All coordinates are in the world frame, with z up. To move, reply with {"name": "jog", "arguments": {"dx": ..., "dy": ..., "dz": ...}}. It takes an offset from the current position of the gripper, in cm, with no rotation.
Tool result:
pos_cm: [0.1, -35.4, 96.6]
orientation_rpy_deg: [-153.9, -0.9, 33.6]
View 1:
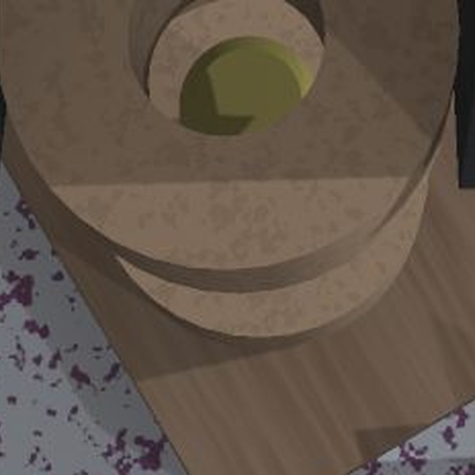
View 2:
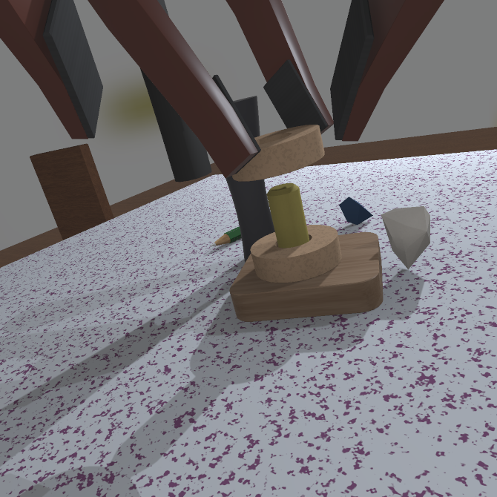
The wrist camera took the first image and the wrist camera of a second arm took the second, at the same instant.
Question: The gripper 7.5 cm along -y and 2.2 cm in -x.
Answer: {"name": "jog", "arguments": {"dx": -2.2, "dy": -7.5, "dz": 0.0}}
